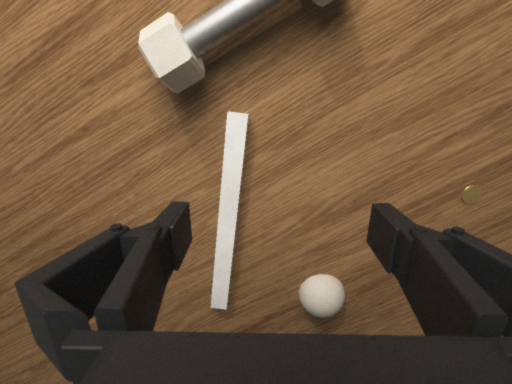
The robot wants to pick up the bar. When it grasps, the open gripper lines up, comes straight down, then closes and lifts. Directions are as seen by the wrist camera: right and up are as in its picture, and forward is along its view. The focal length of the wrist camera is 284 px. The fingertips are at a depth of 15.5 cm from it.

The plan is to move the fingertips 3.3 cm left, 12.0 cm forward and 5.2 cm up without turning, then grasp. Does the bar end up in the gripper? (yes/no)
yes
